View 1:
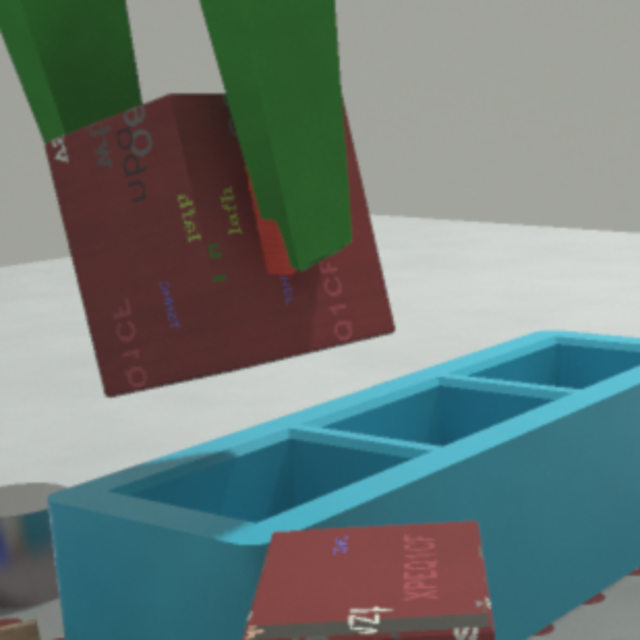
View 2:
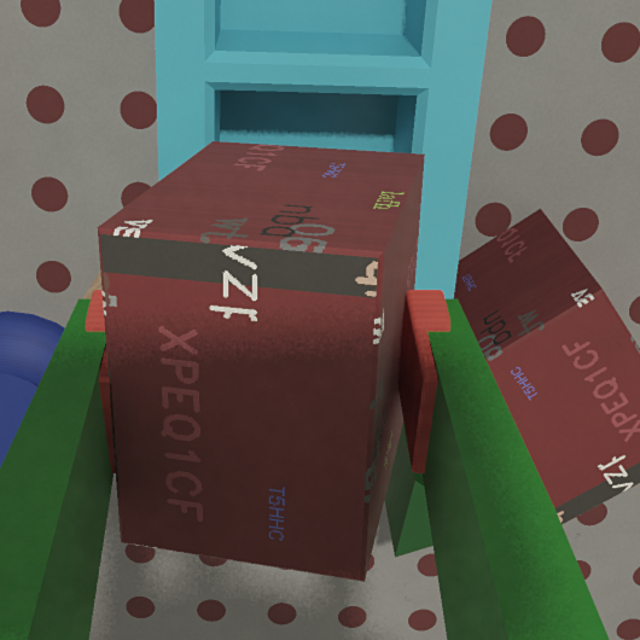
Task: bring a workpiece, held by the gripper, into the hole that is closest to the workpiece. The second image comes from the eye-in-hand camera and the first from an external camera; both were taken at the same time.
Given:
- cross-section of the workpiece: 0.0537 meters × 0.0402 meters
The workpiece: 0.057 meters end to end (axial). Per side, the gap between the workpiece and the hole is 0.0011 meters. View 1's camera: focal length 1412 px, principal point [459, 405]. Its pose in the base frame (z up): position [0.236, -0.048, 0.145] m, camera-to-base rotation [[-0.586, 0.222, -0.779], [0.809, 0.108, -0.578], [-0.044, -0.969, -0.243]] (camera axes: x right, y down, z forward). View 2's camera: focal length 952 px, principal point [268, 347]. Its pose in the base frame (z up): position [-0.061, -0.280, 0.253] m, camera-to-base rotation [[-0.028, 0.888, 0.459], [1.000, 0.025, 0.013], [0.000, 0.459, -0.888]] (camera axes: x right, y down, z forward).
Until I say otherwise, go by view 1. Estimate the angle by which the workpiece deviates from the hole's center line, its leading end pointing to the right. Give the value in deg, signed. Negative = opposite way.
9
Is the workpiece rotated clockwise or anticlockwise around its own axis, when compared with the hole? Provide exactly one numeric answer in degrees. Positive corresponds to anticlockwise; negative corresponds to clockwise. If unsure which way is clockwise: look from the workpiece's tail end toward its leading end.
2
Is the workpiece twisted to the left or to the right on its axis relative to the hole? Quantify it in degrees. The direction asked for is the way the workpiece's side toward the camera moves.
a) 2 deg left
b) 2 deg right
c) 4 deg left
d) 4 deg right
b
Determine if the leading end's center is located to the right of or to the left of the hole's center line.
Left
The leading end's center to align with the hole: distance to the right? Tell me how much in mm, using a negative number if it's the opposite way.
2.3
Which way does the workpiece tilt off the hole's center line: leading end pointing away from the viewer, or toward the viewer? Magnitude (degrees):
Toward, 11 deg
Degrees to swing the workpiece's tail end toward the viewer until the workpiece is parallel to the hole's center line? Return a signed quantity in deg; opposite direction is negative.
11
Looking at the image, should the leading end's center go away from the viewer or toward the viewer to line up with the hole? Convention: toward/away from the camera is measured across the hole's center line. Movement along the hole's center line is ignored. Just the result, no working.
Away
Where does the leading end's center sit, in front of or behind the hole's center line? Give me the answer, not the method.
In front
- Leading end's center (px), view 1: [255, 365]
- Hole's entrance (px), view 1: [274, 470]
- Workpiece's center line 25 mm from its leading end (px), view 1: [229, 255]
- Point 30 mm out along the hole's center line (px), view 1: [264, 342]
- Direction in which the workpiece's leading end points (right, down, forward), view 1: [0.22, 0.97, 0.07]
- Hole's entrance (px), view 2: [309, 222]
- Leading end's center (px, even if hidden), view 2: [313, 281]
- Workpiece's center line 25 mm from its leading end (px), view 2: [284, 330]
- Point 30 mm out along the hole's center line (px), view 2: [316, 275]
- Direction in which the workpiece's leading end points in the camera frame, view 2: [0.24, -0.41, 0.88]
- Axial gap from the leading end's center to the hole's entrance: 25.4 mm
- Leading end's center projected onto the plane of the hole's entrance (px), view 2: [308, 235]
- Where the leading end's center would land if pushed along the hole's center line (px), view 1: [264, 473]
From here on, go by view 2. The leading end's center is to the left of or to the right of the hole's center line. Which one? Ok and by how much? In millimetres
Left, 0.6 mm
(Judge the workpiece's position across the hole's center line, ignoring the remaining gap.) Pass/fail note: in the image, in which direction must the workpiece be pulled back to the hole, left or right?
Right
